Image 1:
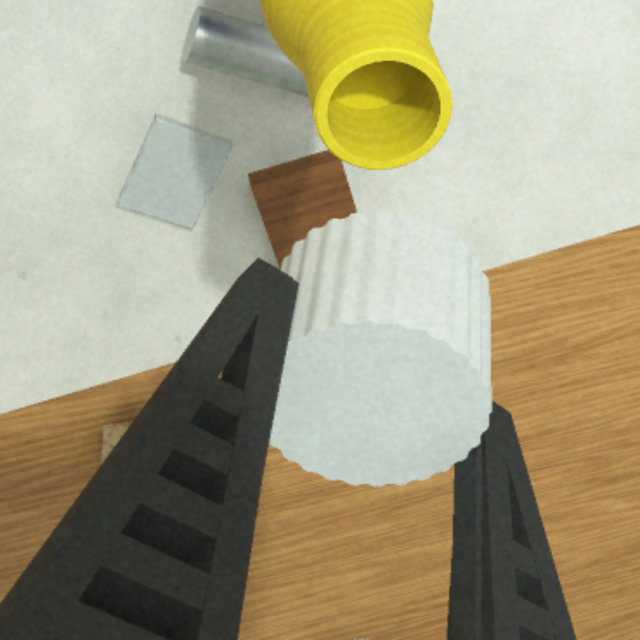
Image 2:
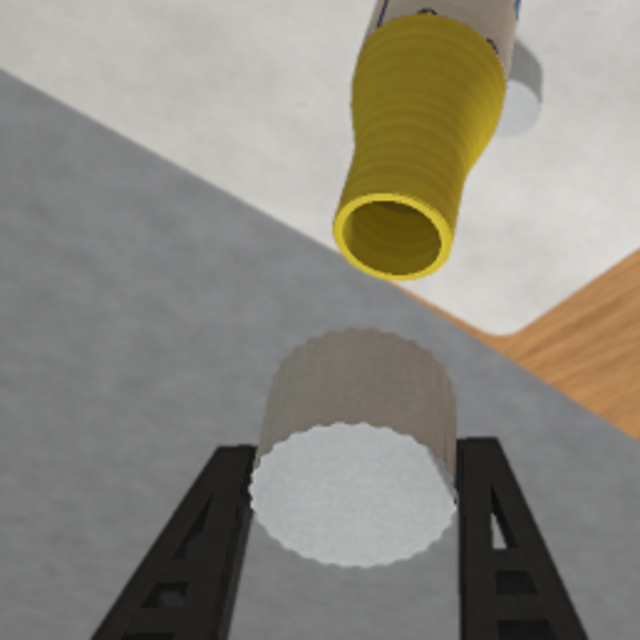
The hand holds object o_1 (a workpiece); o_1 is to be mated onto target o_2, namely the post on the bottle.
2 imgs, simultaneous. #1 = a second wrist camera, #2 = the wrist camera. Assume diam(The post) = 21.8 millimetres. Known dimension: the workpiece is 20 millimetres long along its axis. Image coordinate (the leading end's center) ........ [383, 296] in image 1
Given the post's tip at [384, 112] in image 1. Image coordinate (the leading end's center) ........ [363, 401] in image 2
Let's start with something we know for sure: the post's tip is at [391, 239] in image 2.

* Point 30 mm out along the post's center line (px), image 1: [418, 219]
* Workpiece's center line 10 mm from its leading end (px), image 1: [378, 350]
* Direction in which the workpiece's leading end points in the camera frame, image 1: [-0.03, -0.61, 0.79]
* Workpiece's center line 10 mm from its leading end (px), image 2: [358, 448]
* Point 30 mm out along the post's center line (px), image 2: [360, 364]
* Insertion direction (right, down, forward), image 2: [0.10, -0.74, 0.67]
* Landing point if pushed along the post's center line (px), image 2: [408, 213]
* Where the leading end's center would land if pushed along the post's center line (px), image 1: [342, 130]
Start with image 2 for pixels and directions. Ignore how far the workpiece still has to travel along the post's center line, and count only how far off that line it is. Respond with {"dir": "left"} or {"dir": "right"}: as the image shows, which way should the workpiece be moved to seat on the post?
{"dir": "left"}
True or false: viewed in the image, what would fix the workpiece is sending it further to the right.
False
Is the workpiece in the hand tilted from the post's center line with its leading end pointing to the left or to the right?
Left
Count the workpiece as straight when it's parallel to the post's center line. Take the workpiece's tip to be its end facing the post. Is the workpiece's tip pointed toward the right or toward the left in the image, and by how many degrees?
Toward the left, 5°
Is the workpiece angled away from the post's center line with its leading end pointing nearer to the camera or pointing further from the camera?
Further
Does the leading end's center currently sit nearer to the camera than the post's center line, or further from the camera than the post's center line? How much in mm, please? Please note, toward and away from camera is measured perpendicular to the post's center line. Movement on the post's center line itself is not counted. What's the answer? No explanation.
7 mm nearer
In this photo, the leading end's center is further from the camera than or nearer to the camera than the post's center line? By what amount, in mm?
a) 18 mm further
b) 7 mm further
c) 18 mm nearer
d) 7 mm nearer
d
